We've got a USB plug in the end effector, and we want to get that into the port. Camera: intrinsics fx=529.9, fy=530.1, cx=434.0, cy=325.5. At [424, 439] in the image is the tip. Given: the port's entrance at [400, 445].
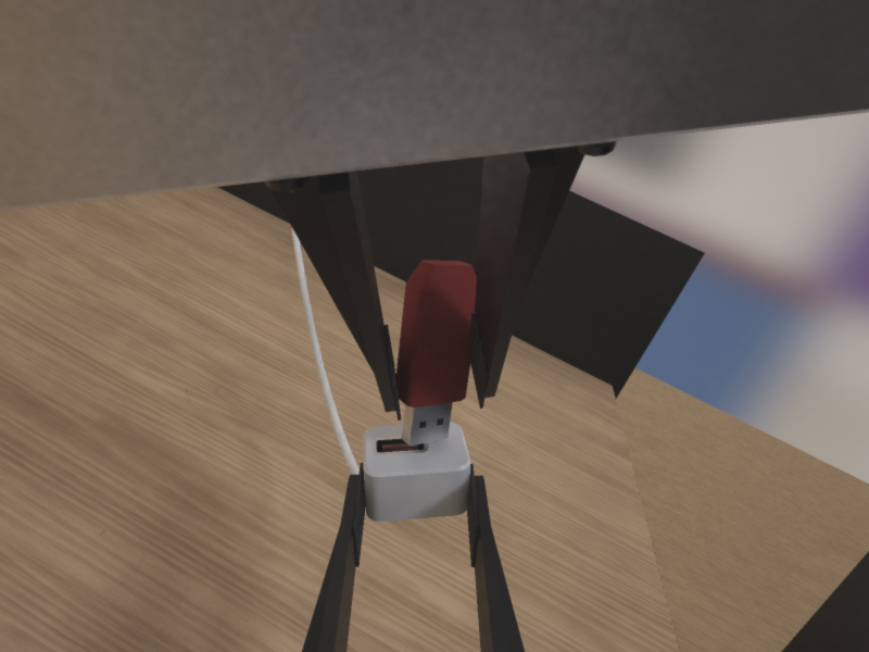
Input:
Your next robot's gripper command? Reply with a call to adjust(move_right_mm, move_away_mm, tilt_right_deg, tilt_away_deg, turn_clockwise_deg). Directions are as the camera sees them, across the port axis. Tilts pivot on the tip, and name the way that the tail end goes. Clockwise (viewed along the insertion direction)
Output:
adjust(-6.6, 0.5, -7, -11, 23)
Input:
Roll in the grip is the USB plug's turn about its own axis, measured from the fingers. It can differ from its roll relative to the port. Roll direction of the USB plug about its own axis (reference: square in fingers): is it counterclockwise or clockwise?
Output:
counterclockwise
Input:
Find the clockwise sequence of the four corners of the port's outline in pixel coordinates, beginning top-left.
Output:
[376, 440], [422, 437], [424, 449], [376, 453]
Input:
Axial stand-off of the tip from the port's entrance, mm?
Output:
2.2 mm
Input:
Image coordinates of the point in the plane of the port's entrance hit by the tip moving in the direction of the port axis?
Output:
[424, 445]
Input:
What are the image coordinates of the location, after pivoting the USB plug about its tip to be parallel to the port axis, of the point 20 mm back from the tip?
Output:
[425, 374]
